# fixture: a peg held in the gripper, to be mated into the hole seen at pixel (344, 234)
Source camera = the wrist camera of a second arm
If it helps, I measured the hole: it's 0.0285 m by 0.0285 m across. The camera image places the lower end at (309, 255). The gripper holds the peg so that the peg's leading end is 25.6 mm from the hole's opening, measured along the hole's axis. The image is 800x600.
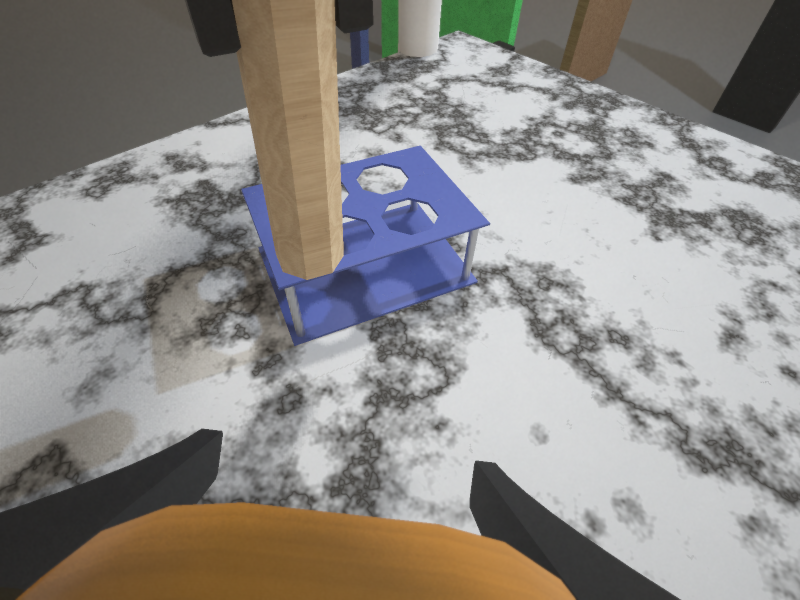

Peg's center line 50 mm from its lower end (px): (297, 145)
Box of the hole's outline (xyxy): [315, 215, 373, 254]
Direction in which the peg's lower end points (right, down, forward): [-0.05, 0.65, 0.76]
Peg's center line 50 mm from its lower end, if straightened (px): (289, 144)
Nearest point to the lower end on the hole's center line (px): (340, 193)
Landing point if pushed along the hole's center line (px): (317, 295)
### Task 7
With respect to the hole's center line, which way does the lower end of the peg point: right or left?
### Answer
Left
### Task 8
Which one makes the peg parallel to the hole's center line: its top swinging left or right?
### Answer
Left
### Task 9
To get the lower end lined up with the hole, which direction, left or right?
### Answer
Right
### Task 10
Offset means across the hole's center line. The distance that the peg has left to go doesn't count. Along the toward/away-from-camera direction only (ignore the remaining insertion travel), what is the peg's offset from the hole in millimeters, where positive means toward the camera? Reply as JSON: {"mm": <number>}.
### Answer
{"mm": 39.0}
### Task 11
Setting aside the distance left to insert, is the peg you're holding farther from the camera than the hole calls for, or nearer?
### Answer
Nearer
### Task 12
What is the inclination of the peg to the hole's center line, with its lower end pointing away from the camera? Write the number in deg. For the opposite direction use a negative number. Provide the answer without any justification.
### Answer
1.0
